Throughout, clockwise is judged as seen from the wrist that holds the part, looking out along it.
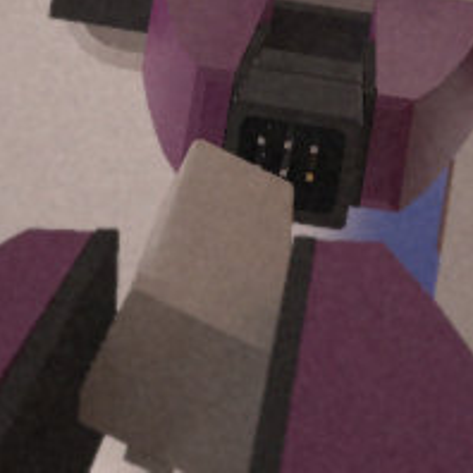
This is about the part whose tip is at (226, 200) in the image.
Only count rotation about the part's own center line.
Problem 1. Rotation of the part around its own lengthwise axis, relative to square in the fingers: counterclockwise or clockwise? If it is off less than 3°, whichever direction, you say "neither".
clockwise
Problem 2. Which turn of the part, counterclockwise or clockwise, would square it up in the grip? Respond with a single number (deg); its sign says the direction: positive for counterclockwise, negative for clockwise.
25
